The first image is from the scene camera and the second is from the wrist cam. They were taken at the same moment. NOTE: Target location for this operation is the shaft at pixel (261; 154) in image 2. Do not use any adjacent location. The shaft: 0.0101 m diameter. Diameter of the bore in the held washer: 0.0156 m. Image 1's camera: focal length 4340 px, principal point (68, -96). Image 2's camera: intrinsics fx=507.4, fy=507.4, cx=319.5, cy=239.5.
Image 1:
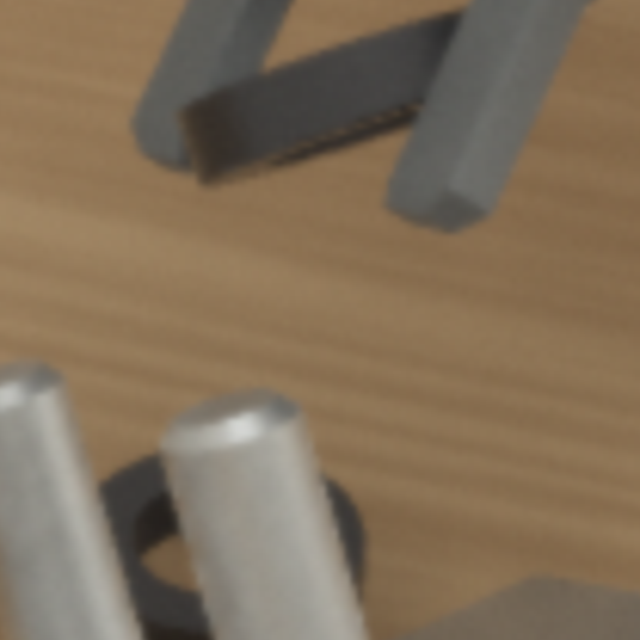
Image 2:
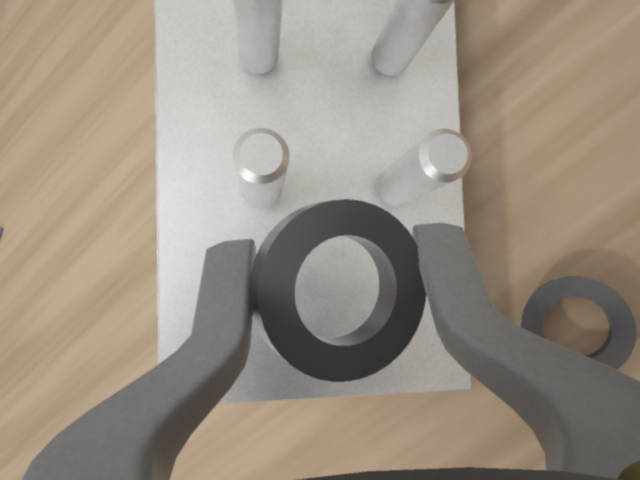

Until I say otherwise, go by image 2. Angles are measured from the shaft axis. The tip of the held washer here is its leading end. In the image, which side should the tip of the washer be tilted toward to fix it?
Right

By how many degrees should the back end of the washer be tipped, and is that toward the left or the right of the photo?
13°, toward the left.

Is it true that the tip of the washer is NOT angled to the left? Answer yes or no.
no

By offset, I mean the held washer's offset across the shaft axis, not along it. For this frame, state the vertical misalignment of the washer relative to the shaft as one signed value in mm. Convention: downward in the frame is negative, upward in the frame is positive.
-22.7 mm

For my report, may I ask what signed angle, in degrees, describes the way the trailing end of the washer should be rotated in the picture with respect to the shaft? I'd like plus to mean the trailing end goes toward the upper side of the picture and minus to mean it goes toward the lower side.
+4°

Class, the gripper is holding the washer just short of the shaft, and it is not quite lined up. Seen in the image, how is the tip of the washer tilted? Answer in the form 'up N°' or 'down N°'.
up 4°

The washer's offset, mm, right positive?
10.9 mm
